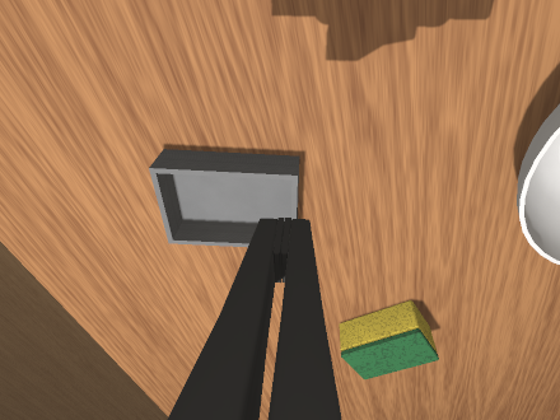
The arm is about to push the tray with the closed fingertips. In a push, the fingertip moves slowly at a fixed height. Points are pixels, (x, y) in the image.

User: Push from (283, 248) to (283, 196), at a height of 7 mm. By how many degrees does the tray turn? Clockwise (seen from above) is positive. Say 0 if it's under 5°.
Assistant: -34

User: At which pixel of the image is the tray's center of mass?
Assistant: (233, 198)

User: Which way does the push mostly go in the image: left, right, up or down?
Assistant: up
